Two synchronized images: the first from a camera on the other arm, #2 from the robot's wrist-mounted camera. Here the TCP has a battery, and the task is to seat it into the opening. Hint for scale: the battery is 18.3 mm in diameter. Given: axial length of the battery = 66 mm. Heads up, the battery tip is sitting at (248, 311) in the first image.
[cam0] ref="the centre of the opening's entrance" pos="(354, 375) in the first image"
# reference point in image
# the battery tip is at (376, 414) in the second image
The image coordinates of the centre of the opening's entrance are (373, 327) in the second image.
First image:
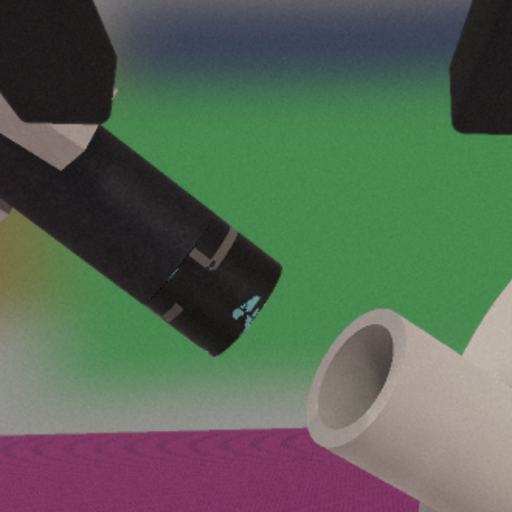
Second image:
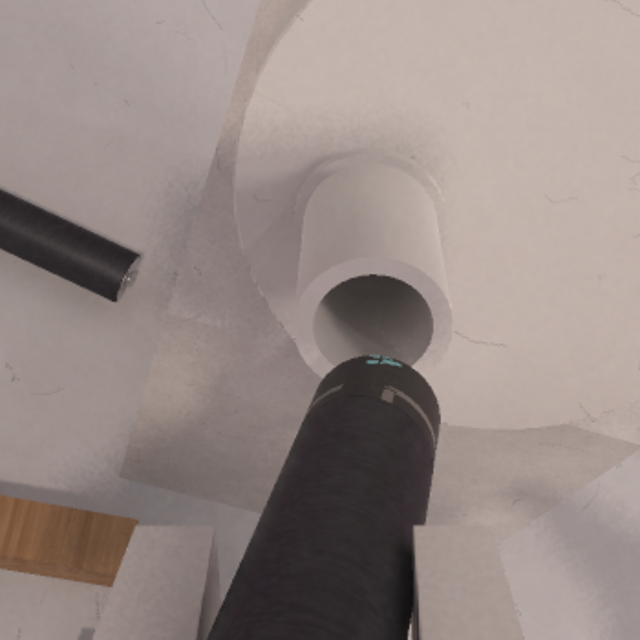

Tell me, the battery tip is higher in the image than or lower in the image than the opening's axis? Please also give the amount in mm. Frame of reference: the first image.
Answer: 0 mm

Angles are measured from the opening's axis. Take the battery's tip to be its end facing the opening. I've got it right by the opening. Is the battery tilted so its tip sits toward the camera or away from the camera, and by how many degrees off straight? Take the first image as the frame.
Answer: Tip toward the camera, 13°

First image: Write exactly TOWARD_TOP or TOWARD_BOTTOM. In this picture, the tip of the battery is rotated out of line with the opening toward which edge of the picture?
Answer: TOWARD_BOTTOM

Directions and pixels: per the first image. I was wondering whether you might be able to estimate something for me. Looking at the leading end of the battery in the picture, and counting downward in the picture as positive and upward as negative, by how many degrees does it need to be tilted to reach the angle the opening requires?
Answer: -6°

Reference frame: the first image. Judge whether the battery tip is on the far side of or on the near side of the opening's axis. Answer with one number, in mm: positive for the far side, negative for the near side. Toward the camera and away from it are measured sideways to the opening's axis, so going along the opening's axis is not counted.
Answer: 0
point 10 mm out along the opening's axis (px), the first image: (310, 348)
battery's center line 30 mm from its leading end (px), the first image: (100, 198)
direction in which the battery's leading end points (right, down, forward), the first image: [0.77, 0.62, 0.14]
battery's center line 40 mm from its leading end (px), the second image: (329, 576)
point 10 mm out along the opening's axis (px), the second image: (374, 362)
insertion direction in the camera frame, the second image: [0.00, -0.42, 0.91]
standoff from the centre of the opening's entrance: 23 mm
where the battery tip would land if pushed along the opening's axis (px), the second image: (373, 327)
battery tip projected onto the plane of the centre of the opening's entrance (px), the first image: (354, 375)
